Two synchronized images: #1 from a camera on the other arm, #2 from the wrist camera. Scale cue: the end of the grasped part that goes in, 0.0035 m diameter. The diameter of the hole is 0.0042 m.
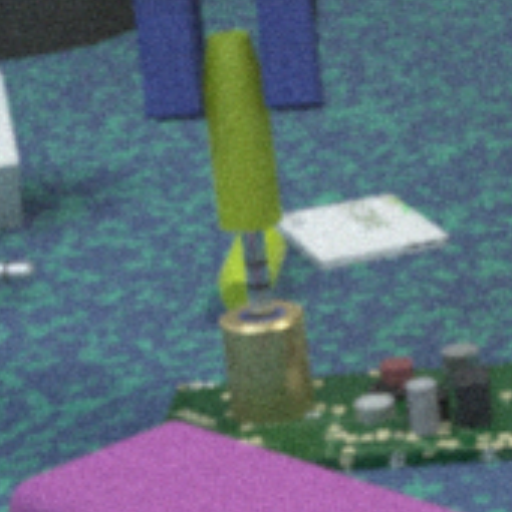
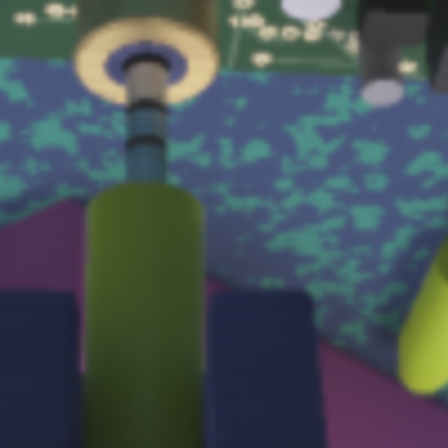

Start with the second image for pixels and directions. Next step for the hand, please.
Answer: It's lined up and straight, so push it straight in.
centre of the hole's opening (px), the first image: x=262, y=314
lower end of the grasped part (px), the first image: x=262, y=313
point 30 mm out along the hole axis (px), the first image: x=238, y=116
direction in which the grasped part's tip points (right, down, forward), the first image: [0.08, 0.95, 0.29]
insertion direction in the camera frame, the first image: [0.07, 0.95, 0.29]
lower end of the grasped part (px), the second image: x=147, y=70
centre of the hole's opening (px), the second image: x=146, y=66
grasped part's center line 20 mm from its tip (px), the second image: x=145, y=277
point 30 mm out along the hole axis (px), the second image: x=145, y=388
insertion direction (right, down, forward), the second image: [0.00, -0.76, 0.65]
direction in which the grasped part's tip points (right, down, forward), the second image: [0.01, -0.76, 0.65]
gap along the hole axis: 0.2 mm
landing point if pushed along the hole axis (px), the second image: x=147, y=68
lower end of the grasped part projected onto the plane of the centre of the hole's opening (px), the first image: x=262, y=314
